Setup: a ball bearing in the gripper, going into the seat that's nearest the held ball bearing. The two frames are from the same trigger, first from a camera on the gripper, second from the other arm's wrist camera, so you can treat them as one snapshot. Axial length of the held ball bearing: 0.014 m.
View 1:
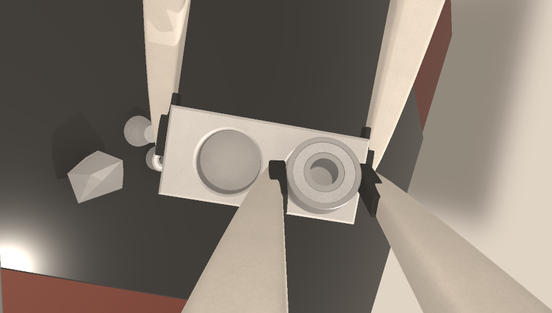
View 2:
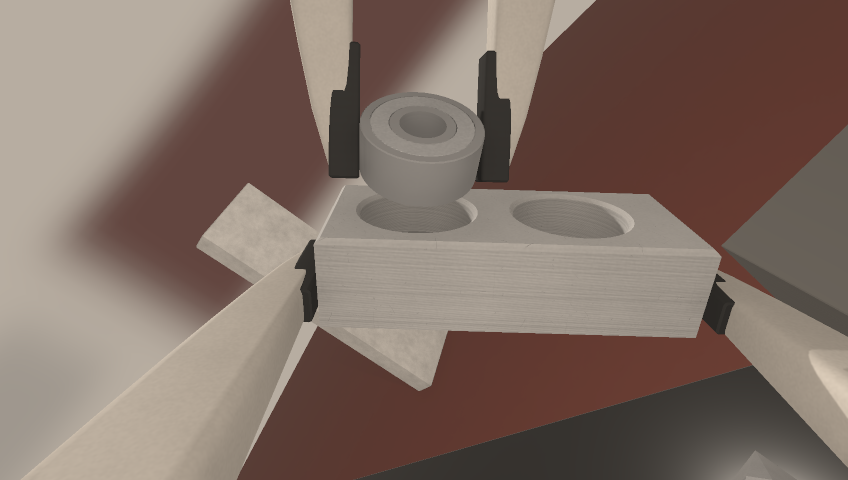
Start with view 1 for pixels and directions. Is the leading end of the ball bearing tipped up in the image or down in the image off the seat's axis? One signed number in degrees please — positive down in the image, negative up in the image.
22
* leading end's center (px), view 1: x=319, y=179
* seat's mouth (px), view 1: x=314, y=176
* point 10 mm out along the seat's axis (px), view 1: x=318, y=179
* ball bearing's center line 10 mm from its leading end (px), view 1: x=322, y=174
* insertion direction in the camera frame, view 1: [-0.05, -0.09, 0.99]
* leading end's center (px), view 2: x=418, y=167
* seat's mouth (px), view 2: x=417, y=209
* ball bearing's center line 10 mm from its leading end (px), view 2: x=421, y=137
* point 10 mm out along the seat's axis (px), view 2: x=417, y=175
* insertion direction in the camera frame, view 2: [-0.03, 0.90, 0.44]
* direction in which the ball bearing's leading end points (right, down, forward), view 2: [-0.10, 0.68, 0.73]
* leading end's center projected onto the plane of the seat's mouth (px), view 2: x=417, y=209
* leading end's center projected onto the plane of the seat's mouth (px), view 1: x=314, y=176

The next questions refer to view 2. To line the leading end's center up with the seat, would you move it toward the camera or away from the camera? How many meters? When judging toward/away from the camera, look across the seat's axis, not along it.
0.0000 m
